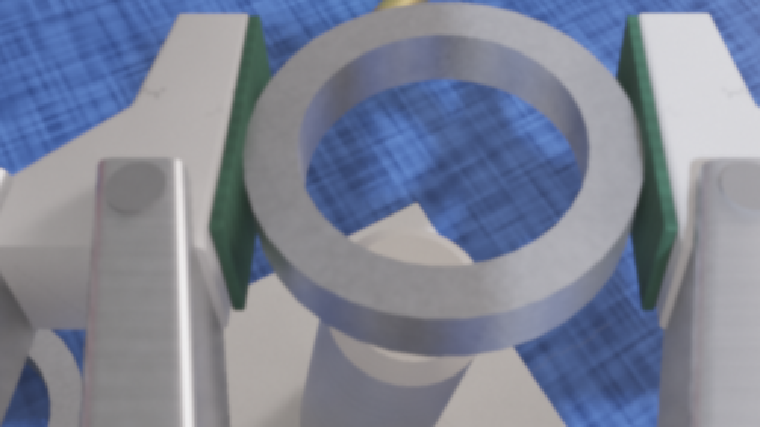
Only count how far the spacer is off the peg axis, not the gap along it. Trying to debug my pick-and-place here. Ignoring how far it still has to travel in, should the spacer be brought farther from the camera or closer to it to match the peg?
Farther
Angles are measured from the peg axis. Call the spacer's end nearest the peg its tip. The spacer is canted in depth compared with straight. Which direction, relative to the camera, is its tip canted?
Toward the camera
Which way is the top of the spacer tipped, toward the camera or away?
away
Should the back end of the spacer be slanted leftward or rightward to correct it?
It should be slanted rightward.
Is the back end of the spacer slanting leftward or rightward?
It slants leftward.
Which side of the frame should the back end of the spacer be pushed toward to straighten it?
Right
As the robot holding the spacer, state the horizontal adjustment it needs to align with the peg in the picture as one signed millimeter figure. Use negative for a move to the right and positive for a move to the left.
-1.0 mm
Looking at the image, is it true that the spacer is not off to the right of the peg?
Yes
